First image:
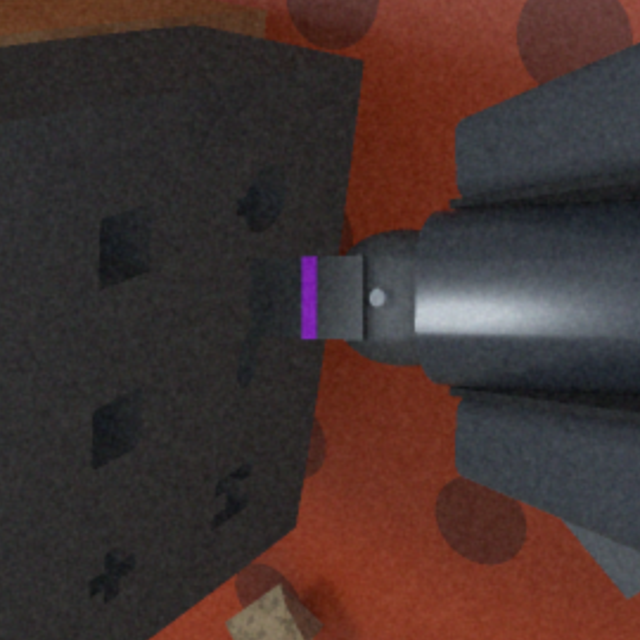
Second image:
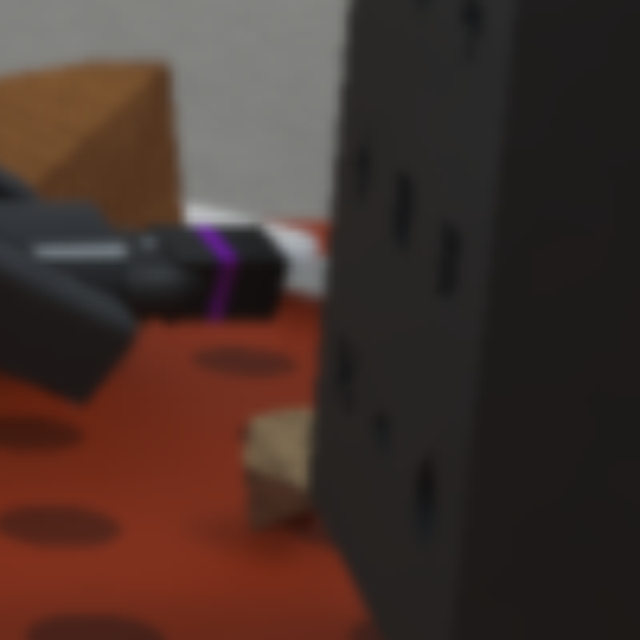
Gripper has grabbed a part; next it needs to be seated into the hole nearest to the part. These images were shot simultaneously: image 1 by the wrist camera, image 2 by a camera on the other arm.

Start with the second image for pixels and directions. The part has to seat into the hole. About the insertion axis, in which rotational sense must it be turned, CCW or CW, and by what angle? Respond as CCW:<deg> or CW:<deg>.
CCW:16
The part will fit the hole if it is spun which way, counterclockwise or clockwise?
counterclockwise
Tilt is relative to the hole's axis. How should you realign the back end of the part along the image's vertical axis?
Tilt it up
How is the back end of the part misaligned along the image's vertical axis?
Tilted down
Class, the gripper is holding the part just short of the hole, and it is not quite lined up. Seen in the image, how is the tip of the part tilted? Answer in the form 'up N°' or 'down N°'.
up 3°
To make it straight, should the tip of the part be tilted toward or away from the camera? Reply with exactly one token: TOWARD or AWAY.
TOWARD
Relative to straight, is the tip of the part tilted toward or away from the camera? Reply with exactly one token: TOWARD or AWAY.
AWAY
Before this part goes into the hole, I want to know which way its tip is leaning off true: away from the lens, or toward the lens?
Away from the lens
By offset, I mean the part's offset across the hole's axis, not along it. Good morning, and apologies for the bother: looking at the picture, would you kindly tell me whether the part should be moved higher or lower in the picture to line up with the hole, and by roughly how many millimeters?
Higher, by 1.4 mm
